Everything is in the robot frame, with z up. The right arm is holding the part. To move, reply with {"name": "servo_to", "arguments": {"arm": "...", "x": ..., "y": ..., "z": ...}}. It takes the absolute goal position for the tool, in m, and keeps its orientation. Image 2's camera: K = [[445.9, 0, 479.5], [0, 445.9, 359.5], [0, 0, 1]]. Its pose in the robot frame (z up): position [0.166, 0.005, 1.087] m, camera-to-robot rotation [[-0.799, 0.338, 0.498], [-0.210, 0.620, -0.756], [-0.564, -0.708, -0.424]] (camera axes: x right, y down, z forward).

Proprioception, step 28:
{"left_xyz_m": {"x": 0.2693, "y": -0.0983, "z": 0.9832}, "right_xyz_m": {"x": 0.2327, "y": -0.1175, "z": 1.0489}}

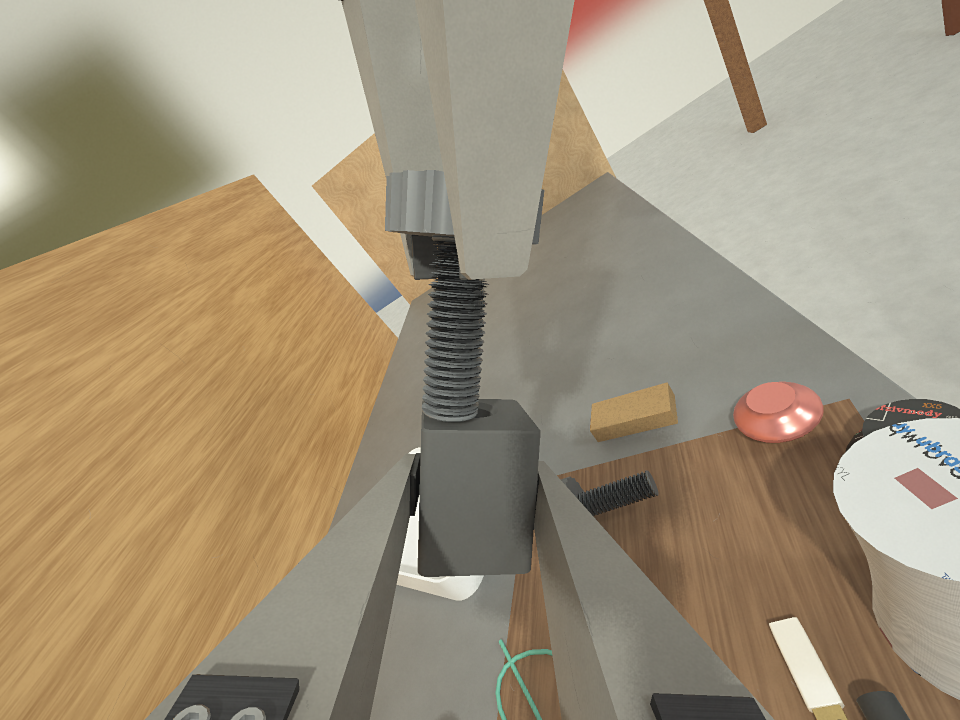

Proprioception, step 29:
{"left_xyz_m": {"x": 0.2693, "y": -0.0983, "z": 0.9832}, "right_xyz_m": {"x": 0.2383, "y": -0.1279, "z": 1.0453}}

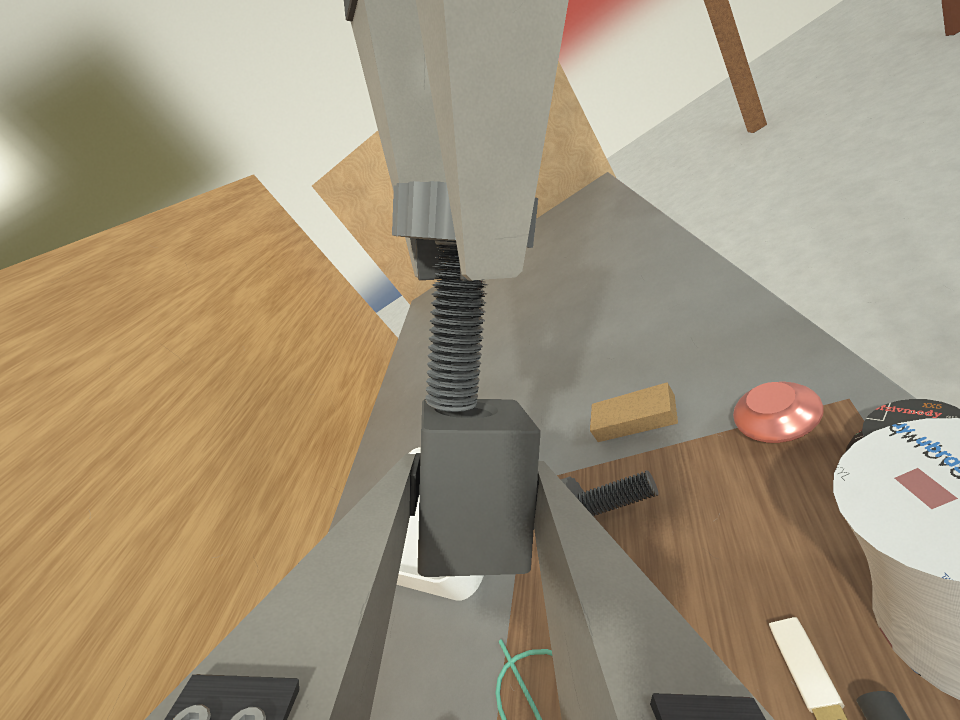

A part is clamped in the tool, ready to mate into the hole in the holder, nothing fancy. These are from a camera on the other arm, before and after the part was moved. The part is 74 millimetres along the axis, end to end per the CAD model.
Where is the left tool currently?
{"x": 0.2693, "y": -0.0983, "z": 0.9832}
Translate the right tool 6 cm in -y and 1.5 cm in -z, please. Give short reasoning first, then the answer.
Now at {"x": 0.2383, "y": -0.1279, "z": 1.0453}
Move by {"x": 0.0000, "y": -0.0600, "z": -0.0150}
x: 0.2383 + 0.0000 = 0.2383
y: -0.1279 - 0.0600 = -0.1879
z: 1.0453 - 0.0150 = 1.0303
Final answer: {"name": "servo_to", "arguments": {"arm": "right", "x": 0.2383, "y": -0.1879, "z": 1.0303}}
